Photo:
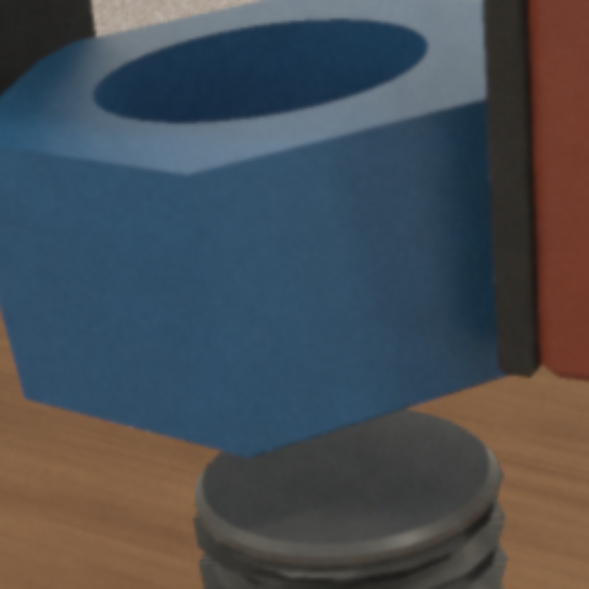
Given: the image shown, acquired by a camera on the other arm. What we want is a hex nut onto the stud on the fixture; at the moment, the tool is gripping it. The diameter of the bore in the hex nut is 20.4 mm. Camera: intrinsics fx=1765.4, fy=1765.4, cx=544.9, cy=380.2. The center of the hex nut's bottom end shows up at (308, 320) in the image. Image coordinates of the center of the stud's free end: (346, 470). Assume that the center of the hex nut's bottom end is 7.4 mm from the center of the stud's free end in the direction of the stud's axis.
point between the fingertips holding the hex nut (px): (288, 286)
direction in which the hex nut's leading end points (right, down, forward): [0.11, 0.89, 0.45]
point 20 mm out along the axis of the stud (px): (320, 168)
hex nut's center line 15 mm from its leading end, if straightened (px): (287, 95)
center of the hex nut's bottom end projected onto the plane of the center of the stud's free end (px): (318, 421)

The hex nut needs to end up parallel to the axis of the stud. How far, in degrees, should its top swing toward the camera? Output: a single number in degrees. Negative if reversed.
-0.5

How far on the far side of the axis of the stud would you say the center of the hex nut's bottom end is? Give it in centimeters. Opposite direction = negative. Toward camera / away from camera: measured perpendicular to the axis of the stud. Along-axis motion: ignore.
0.7

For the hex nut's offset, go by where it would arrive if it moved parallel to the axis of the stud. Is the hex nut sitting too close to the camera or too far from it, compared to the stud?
Too far

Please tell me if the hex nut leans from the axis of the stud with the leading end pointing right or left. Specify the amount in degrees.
right, 4.7°

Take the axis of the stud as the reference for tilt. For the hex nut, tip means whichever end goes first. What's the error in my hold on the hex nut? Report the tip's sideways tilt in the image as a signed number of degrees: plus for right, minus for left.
4.7°

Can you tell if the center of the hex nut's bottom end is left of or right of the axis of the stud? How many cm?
left, 0.2 cm

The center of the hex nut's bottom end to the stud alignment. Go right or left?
right
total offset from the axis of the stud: 0.7 cm
